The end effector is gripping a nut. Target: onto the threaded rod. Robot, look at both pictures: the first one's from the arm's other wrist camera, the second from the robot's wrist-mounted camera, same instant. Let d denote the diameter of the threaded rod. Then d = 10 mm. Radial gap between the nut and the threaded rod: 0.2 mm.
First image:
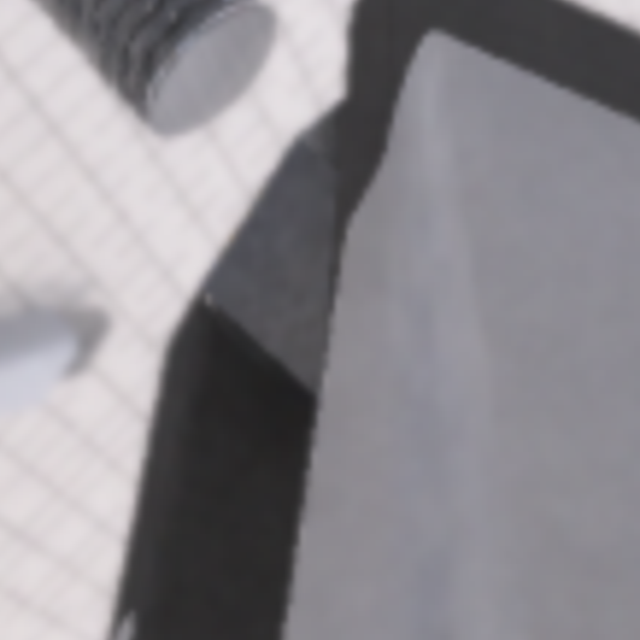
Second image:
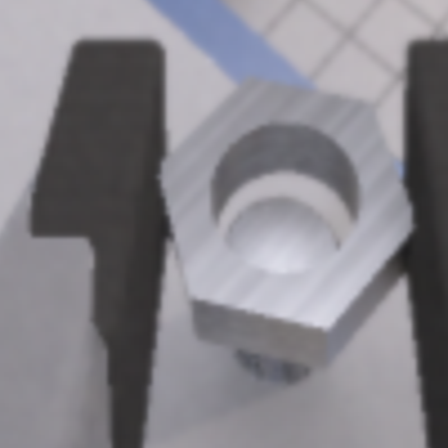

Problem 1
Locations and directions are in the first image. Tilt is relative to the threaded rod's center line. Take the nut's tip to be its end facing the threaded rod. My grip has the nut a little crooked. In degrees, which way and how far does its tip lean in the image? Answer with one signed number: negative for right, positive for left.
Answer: 5°
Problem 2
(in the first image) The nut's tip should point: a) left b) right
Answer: b
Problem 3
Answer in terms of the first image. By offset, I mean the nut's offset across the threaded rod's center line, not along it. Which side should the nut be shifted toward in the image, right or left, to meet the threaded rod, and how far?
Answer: Right, 1 mm
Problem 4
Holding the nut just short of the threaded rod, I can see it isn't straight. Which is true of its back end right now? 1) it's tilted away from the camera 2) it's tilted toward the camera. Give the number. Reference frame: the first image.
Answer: 1
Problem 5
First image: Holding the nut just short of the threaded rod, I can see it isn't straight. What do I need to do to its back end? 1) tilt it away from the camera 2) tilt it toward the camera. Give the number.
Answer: 2
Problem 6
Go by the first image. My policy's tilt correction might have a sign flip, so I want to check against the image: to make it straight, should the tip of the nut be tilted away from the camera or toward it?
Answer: The tip should be tilted away from the camera.
